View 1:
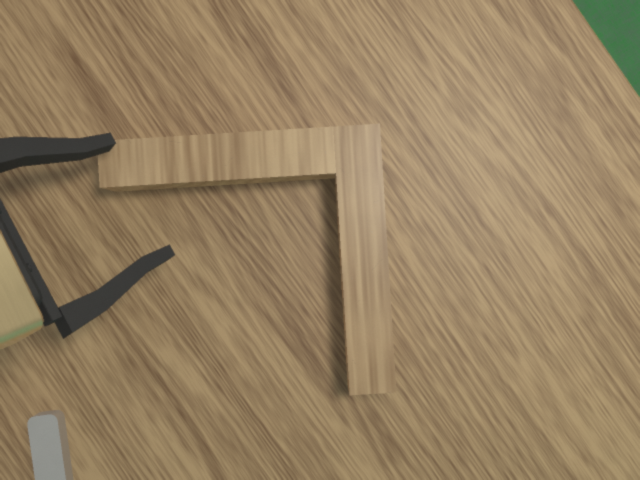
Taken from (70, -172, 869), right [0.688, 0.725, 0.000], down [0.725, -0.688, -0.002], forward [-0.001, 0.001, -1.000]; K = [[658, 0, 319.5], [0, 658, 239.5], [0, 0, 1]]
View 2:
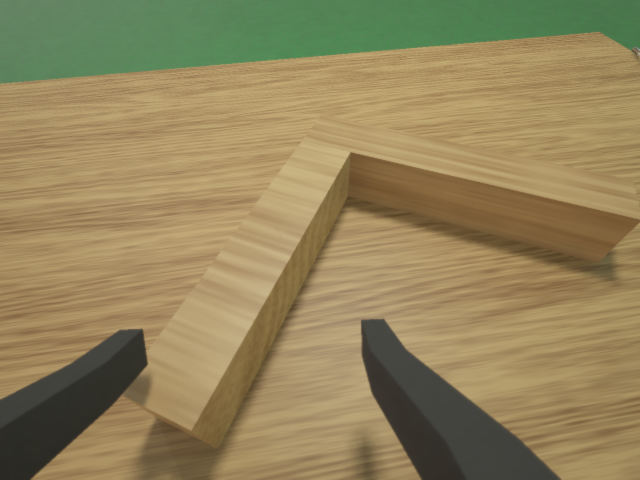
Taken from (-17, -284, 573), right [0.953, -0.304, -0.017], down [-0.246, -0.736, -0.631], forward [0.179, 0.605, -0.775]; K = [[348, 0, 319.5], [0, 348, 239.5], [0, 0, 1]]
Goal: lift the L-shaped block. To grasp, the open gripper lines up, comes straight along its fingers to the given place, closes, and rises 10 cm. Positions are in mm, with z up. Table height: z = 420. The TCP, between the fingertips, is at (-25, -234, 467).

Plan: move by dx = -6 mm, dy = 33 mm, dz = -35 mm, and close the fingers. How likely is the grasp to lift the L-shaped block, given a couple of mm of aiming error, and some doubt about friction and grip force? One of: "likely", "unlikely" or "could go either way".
likely

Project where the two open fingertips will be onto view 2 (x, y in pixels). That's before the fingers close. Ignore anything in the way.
(164, 313) and (316, 307)
